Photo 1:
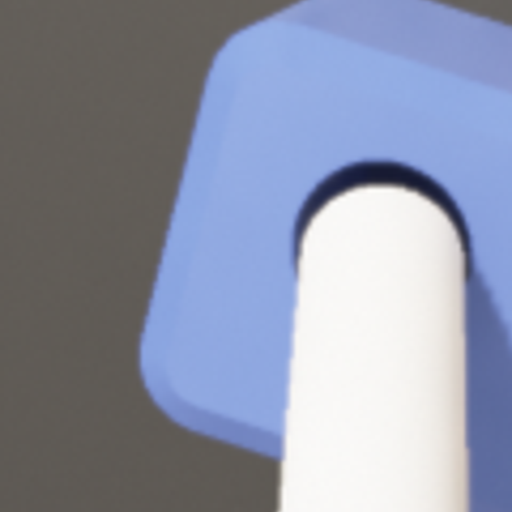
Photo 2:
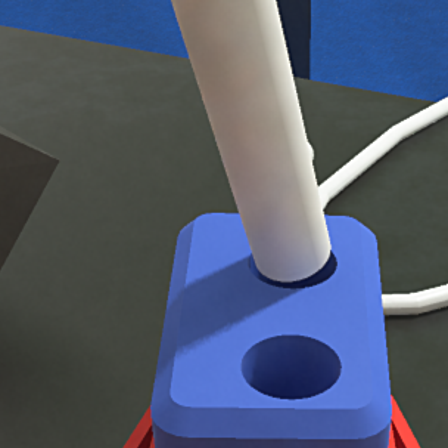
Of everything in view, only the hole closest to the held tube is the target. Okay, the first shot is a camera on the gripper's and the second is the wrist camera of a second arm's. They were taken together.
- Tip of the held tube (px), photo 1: (382, 261)
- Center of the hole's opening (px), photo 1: (381, 252)
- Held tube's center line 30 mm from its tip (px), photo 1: (375, 488)
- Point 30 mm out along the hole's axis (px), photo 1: (279, 349)
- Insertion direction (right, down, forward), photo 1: [0.14, -0.33, 0.93]
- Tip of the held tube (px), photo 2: (292, 251)
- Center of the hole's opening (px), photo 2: (292, 262)
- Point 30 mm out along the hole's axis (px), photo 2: (295, 47)
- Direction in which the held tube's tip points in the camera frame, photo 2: [0.15, 0.54, 0.83]
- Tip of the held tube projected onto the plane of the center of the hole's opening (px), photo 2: (292, 264)
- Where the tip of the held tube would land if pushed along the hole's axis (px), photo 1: (388, 255)
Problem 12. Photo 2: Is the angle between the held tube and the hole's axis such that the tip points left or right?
Right
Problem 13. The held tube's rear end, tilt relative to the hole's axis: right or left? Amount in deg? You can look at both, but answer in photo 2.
Left, 11°
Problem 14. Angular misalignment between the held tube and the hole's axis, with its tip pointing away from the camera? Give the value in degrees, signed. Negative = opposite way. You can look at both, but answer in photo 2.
14
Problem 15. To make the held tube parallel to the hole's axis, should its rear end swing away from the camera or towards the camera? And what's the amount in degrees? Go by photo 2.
Away, 14°
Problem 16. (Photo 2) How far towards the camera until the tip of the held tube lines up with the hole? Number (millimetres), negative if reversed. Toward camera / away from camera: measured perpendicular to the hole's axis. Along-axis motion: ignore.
-1
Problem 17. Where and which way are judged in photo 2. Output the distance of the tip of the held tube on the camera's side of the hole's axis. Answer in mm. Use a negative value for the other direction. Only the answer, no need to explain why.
1
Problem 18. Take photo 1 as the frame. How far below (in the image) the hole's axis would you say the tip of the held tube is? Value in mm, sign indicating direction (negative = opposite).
0
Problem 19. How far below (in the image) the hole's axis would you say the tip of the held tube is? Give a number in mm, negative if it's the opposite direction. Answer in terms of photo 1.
0
